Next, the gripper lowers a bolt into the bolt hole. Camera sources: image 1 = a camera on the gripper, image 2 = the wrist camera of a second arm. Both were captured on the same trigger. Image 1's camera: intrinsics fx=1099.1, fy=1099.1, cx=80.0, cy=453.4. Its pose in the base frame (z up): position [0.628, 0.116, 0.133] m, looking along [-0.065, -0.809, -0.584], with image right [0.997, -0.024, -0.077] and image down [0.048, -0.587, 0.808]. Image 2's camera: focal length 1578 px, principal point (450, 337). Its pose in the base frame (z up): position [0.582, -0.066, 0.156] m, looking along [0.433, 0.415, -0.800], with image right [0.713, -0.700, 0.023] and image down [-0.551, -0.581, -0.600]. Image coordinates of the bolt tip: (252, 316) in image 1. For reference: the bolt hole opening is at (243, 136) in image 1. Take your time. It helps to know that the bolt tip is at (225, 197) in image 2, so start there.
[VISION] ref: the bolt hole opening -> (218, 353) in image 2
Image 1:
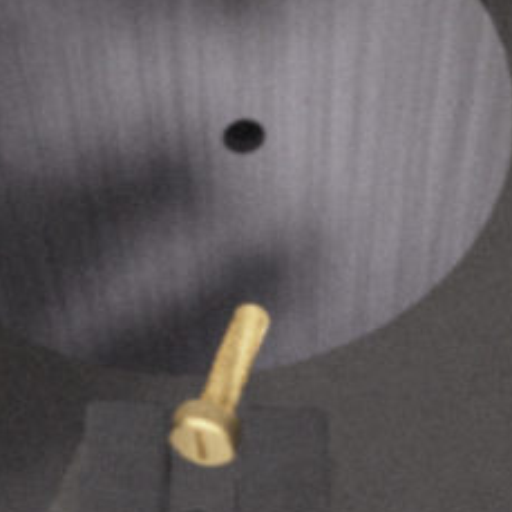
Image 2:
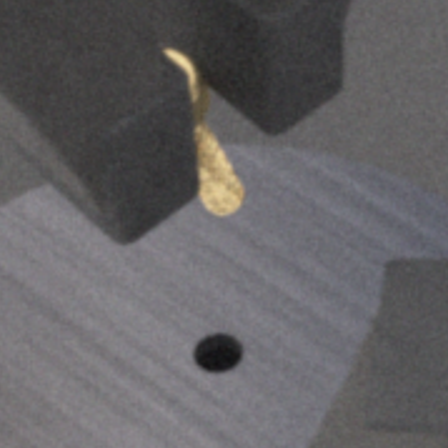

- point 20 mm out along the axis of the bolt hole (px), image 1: (245, 243)
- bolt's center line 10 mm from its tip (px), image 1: (227, 378)
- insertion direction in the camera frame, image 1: [0.08, -0.81, 0.58]
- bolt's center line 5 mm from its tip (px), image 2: (209, 171)
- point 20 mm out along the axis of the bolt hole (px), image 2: (199, 235)
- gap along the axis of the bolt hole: 28.1 mm
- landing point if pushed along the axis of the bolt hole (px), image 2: (248, 368)
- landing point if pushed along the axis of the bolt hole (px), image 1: (249, 161)
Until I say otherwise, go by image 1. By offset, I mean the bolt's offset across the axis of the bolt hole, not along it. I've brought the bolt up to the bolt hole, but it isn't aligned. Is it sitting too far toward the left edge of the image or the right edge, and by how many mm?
The right edge, 0.6 mm
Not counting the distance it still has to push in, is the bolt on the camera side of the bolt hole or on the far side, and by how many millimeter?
On the far side, 4.0 mm.
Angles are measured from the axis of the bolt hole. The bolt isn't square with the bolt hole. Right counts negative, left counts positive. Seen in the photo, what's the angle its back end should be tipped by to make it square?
-17°
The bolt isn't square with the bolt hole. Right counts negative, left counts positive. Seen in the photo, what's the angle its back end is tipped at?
17°
